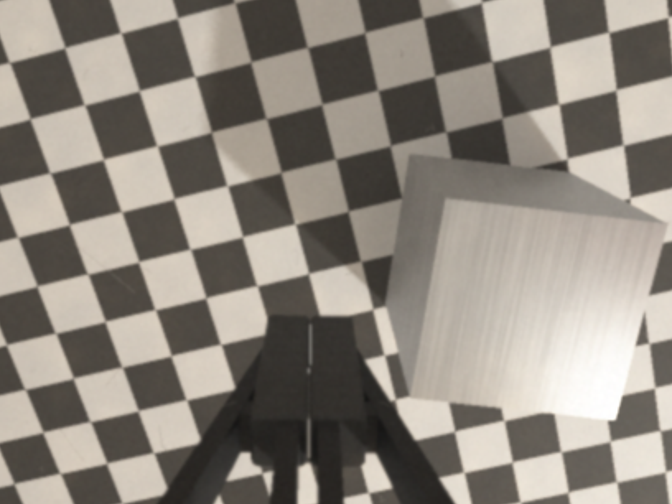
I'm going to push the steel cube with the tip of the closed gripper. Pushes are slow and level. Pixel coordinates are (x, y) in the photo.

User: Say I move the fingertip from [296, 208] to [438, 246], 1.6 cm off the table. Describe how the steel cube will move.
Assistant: It slides along with almost no turn.
